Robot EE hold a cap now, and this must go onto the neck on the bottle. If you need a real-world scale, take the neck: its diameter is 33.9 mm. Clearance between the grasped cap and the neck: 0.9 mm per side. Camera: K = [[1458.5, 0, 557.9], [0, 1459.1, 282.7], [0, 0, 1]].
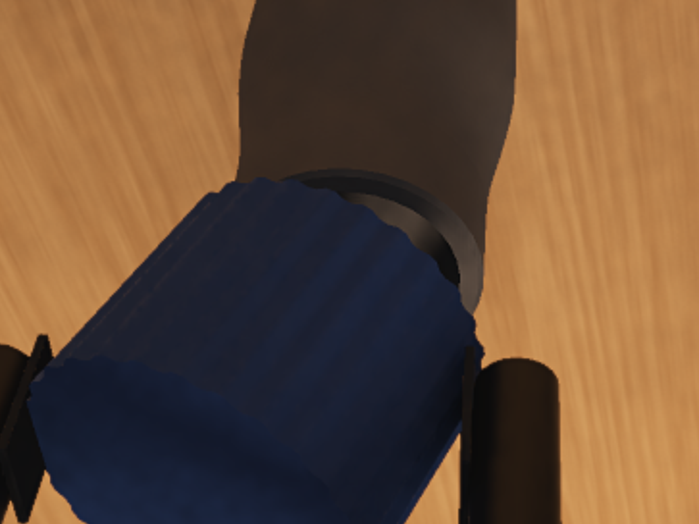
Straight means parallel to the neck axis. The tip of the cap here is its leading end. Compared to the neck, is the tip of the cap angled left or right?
Right.

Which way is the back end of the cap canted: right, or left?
It's canted left.

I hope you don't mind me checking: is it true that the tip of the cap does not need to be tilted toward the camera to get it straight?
Yes

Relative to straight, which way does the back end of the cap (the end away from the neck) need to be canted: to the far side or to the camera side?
Camera side

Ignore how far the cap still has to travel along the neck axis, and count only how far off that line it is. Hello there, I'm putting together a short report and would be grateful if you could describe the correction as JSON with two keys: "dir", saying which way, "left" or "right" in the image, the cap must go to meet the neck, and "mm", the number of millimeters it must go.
{"dir": "right", "mm": 1.8}

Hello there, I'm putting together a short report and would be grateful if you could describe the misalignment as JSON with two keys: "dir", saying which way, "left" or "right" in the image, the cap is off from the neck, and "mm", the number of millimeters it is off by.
{"dir": "left", "mm": 1.8}

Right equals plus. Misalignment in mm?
-1.8 mm

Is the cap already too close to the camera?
Yes

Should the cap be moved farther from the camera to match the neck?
Yes
